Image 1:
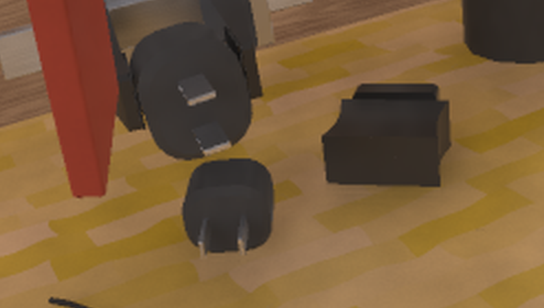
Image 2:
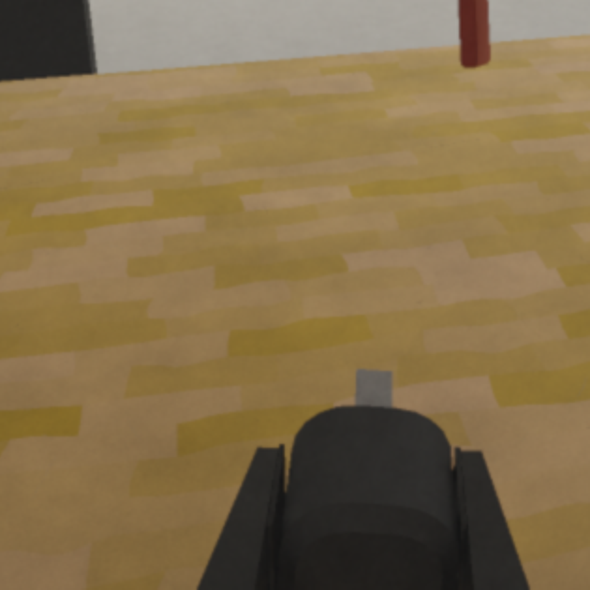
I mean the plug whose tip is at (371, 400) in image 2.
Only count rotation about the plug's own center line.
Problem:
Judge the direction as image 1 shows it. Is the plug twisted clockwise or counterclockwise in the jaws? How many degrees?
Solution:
counterclockwise, 4 degrees

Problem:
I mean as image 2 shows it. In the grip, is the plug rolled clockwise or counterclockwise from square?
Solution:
clockwise

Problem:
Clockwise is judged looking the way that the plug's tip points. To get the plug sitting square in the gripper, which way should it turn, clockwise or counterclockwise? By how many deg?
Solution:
counterclockwise, 4 degrees
